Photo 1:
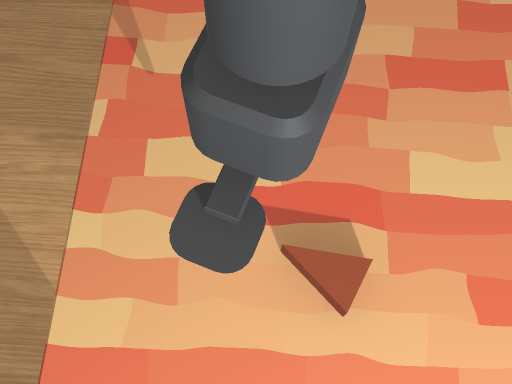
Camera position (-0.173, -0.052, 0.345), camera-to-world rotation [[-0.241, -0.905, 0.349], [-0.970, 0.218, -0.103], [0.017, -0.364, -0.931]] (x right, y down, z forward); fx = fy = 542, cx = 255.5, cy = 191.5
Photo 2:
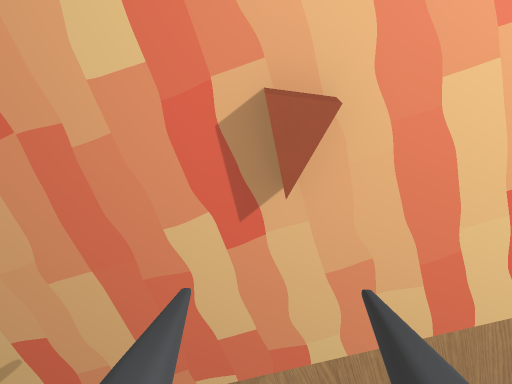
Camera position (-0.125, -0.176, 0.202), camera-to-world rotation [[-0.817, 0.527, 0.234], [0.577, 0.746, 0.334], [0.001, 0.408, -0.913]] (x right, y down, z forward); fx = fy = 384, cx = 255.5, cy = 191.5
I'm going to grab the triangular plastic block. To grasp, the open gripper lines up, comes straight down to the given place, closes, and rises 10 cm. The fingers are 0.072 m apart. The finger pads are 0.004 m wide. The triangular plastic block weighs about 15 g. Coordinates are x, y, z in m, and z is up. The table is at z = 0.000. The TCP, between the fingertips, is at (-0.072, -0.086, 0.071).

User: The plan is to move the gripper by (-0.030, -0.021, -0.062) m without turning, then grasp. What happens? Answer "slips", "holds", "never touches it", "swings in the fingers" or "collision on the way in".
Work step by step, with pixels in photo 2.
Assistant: Open fingertips: (227, 164) and (361, 165)
Their height above the table: 0.009 m
Way in: clear.
The fingers overlap it by 0.008 m from their tips.
Width at the pads: 0.012 m
Once gripped, the pads press on it about 20° from head-on.
Weight: about 15 g
Center of mass: (295, 130), 0.019 m horizontally from the middle of where it's gripped
The pads can hold that.
Answer: holds

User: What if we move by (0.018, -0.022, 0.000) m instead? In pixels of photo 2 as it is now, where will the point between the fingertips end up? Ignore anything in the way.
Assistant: (211, 277)
